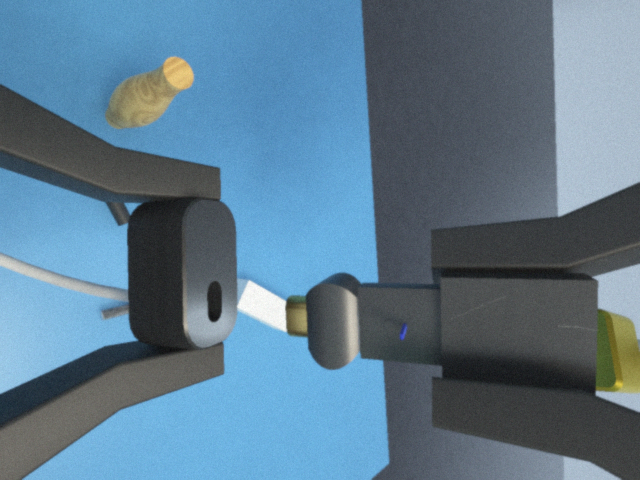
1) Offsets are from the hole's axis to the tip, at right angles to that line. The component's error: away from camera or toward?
Away from the camera.

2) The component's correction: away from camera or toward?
Toward the camera.

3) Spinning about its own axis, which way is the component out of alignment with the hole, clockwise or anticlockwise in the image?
It's out anticlockwise.

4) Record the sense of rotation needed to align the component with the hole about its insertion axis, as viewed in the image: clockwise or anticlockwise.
clockwise

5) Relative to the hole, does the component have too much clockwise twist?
No.

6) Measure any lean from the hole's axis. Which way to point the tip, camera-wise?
Away from the camera.

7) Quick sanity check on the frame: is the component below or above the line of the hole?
Below

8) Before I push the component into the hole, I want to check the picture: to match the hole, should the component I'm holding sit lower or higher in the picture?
higher

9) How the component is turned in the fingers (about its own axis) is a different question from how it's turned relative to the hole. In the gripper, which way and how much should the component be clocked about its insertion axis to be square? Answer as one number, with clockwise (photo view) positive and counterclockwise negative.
26°

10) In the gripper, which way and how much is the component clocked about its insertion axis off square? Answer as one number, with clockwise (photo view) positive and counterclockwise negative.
-26°
